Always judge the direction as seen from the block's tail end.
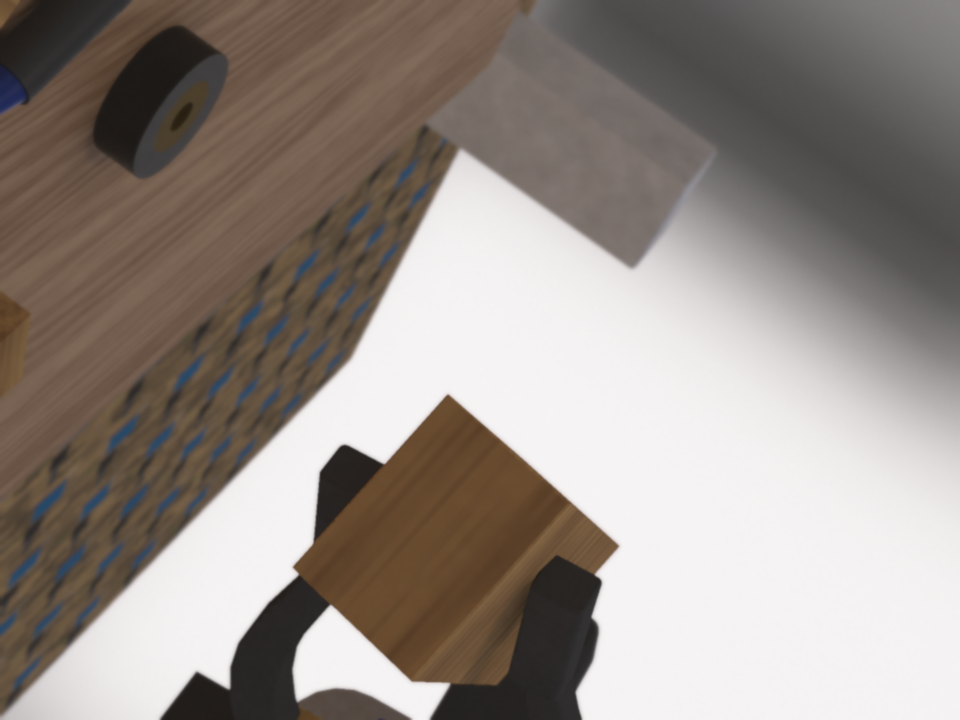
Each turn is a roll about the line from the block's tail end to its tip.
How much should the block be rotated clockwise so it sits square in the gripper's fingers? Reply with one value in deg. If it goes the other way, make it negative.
+14
